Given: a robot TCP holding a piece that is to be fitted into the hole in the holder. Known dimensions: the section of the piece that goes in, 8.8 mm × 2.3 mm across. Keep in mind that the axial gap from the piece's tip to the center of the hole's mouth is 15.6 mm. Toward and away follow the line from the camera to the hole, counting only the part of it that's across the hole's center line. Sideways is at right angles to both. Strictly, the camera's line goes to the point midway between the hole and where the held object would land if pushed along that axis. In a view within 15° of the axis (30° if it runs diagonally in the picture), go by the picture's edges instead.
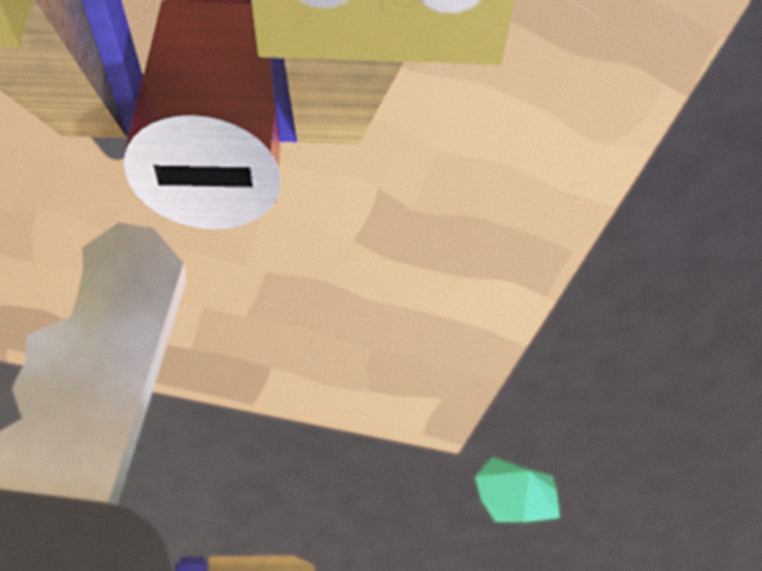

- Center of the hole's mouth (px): [204, 176]
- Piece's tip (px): [137, 235]
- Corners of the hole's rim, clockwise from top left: [152, 164], [250, 166], [253, 187], [157, 185]
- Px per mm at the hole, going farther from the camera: 7.4
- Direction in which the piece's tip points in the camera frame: [0.06, -0.80, 0.60]
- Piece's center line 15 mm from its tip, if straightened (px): [103, 397]
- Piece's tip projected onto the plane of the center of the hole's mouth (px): [164, 106]
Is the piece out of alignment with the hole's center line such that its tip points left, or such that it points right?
Right
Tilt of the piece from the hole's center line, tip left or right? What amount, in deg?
6 degrees right
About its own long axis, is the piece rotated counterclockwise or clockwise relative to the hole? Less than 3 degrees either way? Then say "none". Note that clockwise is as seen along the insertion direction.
Clockwise
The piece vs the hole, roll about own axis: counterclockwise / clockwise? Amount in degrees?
5 degrees clockwise
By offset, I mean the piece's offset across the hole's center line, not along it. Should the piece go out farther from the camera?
Yes
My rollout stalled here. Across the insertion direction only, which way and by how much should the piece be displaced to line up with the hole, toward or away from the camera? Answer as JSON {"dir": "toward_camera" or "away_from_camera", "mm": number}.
{"dir": "away_from_camera", "mm": 7.4}
